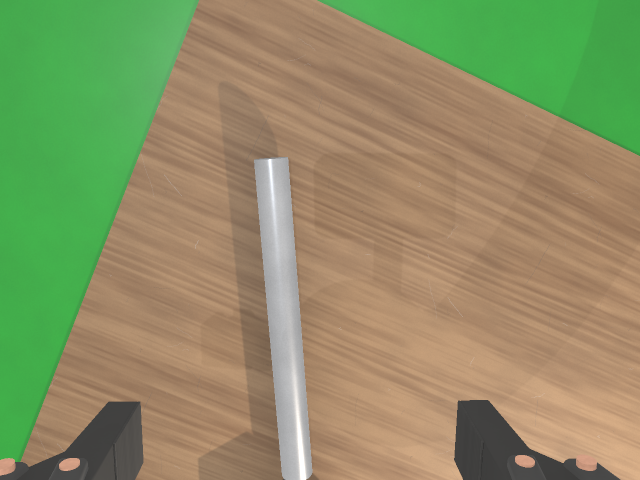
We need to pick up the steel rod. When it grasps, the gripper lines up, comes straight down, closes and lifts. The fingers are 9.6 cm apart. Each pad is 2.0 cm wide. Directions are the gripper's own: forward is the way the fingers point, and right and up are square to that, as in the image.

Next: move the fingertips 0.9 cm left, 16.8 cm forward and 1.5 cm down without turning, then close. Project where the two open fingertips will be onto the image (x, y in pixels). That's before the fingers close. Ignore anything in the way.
(205, 308) and (364, 308)

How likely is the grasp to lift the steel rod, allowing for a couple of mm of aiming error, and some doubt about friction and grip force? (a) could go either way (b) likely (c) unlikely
b
